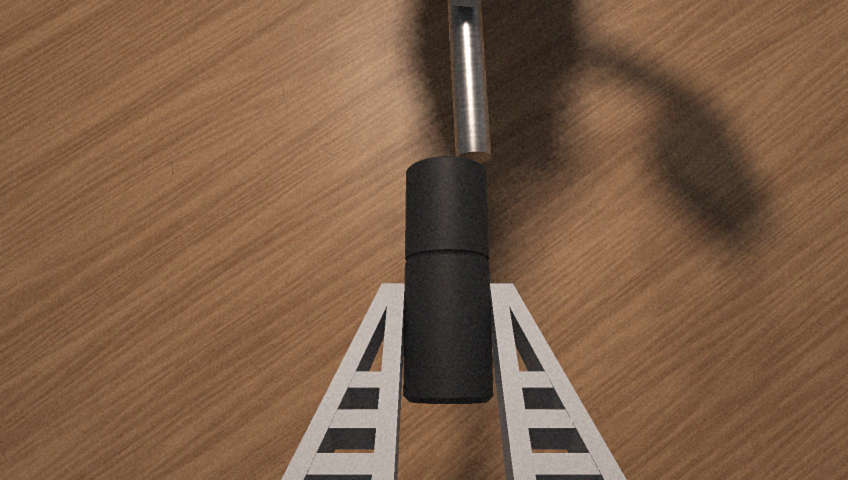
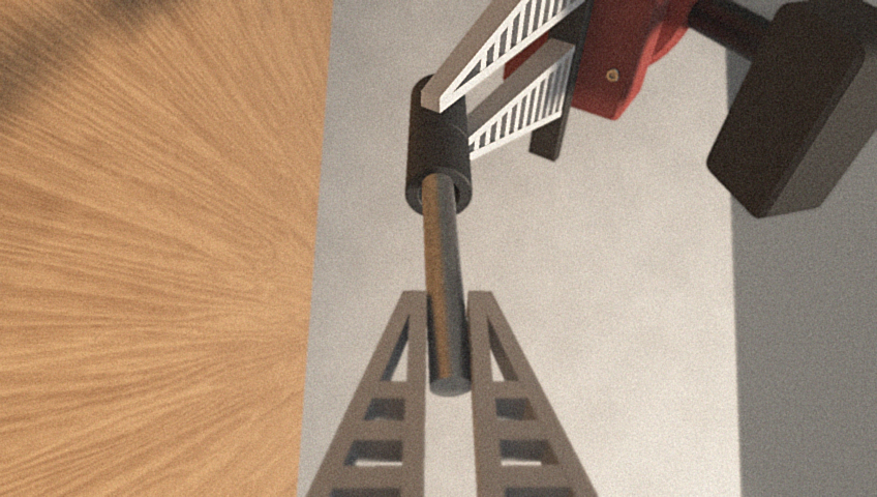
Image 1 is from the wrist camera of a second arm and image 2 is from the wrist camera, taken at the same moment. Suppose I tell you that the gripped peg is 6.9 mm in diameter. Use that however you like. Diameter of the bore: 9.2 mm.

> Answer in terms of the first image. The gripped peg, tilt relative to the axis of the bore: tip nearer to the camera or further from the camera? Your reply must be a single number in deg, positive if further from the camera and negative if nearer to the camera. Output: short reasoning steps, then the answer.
Tip at (473,158)
30 mm back along its center line: (465,21)
If it were straight, that would be at (470,25)
The difference has a component of 4.3 px nearer to the camera
At about 3.2 px/mm, that's 4.3 / 3.2 = 1.3 mm
Its rear end leans asin(1.3 / 30) = 2° that way, so its tip points further from the camera
Final answer: 2
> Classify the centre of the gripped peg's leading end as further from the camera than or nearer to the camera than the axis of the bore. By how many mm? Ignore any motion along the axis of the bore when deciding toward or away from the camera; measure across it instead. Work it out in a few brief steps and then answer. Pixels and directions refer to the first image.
The first image: tip at (473,158), bore at (446,171)
The second image: tip at (437,185), bore at (438,195)
Let g be the gap along the axis, d the offset away from the first image's camera, and s the offset to the right in the first image
s ≈ 5.3 mm
In the first image it looks 2.6 mm out along the axis: 0.92 g - 0.38 d + 0.01 s = 2.6
In the second image it looks -0.2 mm across the axis (right is positive): -1.0 d + 0.08 s = -0.2
Solving: g = 3.0 mm, d = 0.6 mm
Final answer: further, 0.6 mm
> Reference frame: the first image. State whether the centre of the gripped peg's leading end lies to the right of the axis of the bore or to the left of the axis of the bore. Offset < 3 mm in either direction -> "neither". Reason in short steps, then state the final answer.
Tip at (473,158), bore at (446,171)
Gap along the axis ≈ 3.0 mm
Pushed straight in, it lands at (473,172)
Its miss has a component of 27.5 px to the right
Scale that way ≈ 5.19 px/mm
Offset = 27.5 / 5.19 = 5.3 mm
Final answer: right
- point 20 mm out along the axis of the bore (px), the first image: (445,79)
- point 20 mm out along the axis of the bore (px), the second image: (439,260)
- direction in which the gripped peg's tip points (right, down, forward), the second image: [-0.05, -0.76, 0.65]
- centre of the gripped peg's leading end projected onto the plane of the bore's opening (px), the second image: (437,176)
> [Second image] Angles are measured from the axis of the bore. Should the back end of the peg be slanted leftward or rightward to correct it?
It should be slanted leftward.
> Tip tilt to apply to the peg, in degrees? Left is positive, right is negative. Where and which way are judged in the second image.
-2°
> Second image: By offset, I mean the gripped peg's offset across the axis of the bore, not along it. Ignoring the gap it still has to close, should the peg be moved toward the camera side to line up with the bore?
No
